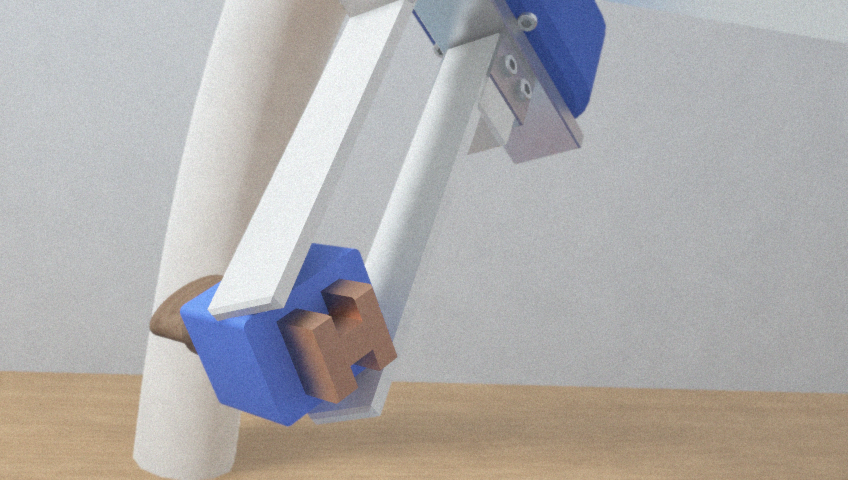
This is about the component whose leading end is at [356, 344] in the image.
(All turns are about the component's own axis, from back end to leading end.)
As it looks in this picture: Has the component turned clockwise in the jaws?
yes
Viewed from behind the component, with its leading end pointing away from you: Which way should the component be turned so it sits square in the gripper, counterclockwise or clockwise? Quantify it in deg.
clockwise, 20°
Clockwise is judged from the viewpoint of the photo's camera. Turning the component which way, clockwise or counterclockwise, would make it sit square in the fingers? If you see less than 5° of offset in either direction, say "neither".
counterclockwise
